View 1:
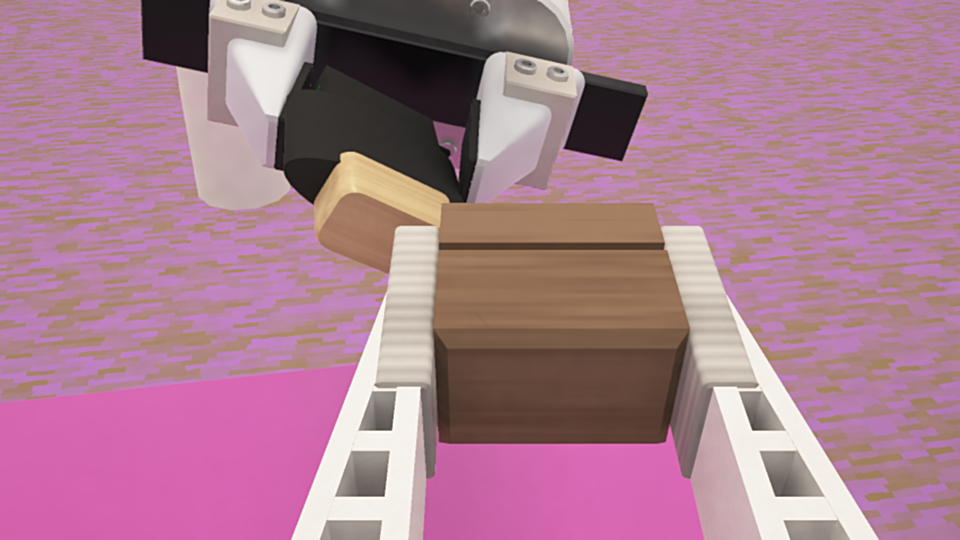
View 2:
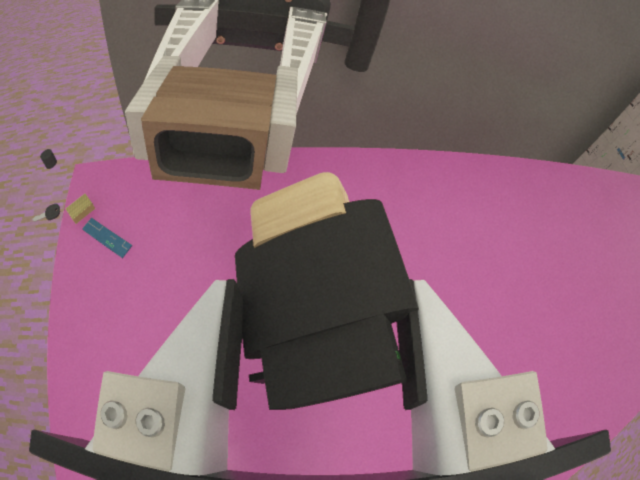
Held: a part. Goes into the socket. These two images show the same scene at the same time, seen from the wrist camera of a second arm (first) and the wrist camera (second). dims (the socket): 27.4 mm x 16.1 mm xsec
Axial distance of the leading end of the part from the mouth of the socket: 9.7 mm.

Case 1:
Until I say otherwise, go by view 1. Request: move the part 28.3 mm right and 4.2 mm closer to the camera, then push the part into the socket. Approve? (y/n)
No. Swing the part's back end 10 degrees right, pivoting on its tip. Twist it 34 degrees clockwise, as seen from its back end. Then make that move, and push it straight in.

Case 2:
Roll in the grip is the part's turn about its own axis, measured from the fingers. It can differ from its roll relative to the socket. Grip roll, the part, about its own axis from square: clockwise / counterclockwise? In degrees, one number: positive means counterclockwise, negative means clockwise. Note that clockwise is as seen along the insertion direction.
21
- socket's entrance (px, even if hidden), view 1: (543, 258)
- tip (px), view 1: (388, 240)
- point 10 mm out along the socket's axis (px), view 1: (540, 225)
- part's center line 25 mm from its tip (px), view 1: (379, 171)
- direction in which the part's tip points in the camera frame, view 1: [0.17, 0.61, -0.78]
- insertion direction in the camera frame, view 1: [0.00, 0.62, -0.78]
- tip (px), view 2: (298, 200)
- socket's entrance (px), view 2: (203, 156)
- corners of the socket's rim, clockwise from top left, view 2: (155, 131), (252, 140), (248, 180), (161, 172)
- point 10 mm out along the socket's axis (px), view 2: (196, 182)
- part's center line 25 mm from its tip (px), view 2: (314, 281)
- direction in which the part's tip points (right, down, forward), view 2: [-0.19, -0.84, 0.52]
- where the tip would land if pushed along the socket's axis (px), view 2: (298, 175)
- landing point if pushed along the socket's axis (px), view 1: (383, 272)
